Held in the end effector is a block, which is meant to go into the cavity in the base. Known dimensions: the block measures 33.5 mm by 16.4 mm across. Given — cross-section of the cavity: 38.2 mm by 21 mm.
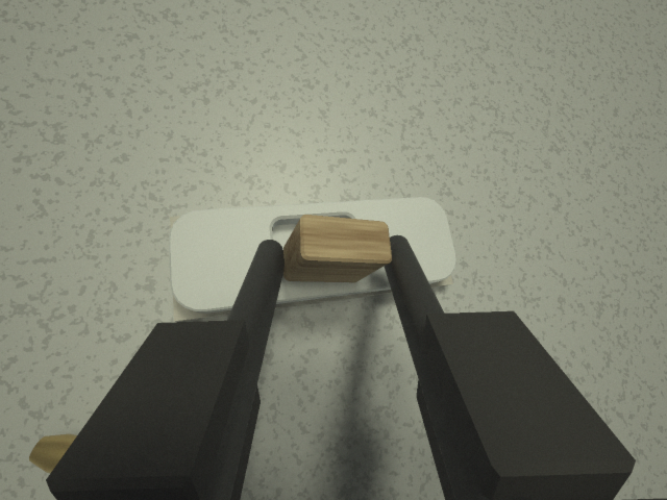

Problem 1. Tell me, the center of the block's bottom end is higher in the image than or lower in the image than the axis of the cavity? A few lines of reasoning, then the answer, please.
Lower end at (321, 263), cavity at (316, 238)
Gap along the axis ≈ 2.6 mm
Pushed straight in, it lands at (320, 265)
Its miss has a component of 26.6 px down in the image
Scale that way ≈ 2.18 px/mm
Offset = 26.6 / 2.18 = 12.2 mm
Final answer: lower

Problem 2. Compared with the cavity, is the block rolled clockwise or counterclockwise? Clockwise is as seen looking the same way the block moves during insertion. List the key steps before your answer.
Across its lower end, its midline runs from (320, 248) to (322, 280)
Matched to the cavity, that would run from (319, 248) to (324, 280)
So it's rolled about 6° clockwise
Final answer: clockwise

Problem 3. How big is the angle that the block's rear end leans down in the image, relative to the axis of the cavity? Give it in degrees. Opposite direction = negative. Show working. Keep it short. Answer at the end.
Lower end at (321, 263)
30 mm back along its center line: (346, 240)
If it were straight, that would be at (337, 246)
The difference has a component of 7.1 px up in the image
At about 2.77 px/mm, that's 7.1 / 2.77 = 2.6 mm
Its rear end leans asin(2.6 / 30) = 5° that way, so its lower end points down in the image
Final answer: -5

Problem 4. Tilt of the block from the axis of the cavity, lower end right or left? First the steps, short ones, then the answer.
Lower end at (321, 263)
30 mm back along its center line: (346, 240)
If it were straight, that would be at (337, 246)
The difference has a component of 10.0 px right
At about 2.8 px/mm, that's 10.0 / 2.8 = 3.6 mm
Its rear end leans asin(3.6 / 30) = 7° that way, so its lower end points left
Final answer: left

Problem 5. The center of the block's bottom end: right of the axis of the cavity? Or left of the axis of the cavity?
right

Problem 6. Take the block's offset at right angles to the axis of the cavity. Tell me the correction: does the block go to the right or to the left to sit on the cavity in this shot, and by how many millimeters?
To the left, 1.8 millimeters
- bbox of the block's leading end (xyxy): [285, 246, 356, 281]
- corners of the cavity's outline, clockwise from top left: (271, 219), (353, 213), (360, 257), (276, 265)
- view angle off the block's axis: 24°
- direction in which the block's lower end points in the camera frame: [-0.33, 0.32, 0.89]
